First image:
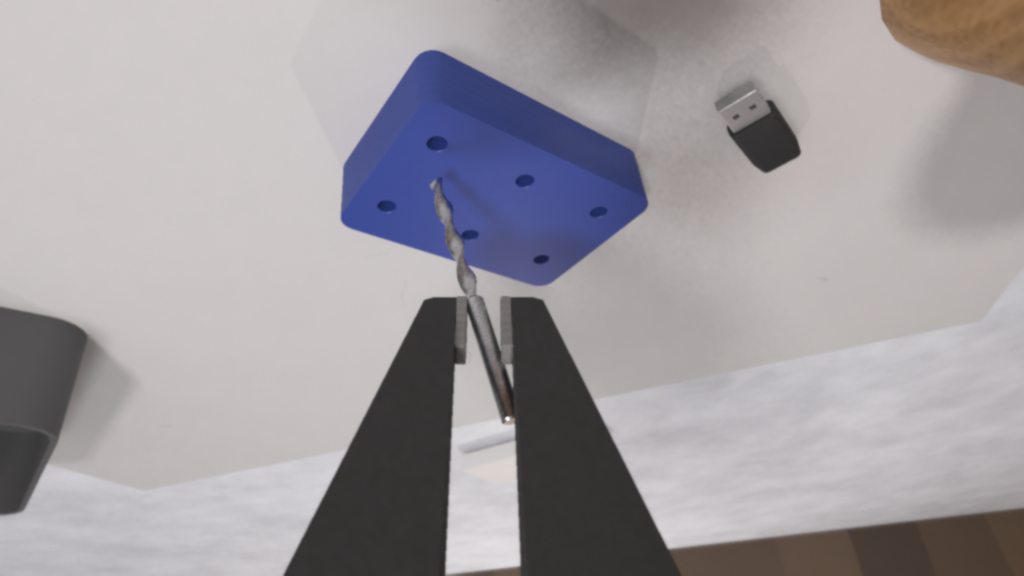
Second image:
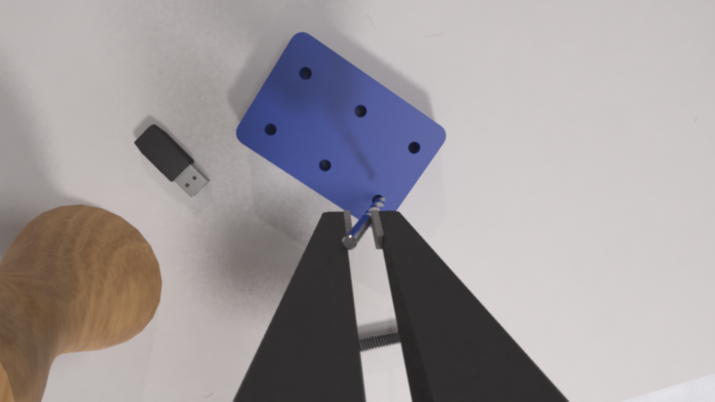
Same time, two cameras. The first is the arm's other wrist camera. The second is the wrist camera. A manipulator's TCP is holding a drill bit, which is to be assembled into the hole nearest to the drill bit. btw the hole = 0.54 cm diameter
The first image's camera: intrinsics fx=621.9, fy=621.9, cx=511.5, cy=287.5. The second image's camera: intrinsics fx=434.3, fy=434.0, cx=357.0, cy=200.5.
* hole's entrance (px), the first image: [437, 144]
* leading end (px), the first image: [436, 182]
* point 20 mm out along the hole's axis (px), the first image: [440, 202]
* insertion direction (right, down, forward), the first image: [-0.10, -0.84, 0.53]
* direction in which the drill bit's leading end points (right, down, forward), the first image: [-0.29, -0.81, 0.50]
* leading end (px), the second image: [381, 201]
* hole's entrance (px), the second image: [377, 200]
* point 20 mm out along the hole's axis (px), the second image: [380, 208]
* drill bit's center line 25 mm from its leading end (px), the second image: [372, 212]
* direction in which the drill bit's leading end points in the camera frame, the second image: [0.19, -0.18, 0.96]
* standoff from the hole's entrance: 11.7 mm
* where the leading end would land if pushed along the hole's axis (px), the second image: [379, 196]
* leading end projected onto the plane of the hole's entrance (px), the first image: [434, 149]
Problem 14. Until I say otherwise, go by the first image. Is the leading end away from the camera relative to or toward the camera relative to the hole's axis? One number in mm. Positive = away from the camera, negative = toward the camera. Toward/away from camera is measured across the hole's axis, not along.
+1.9
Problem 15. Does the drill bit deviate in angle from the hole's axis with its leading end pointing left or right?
left
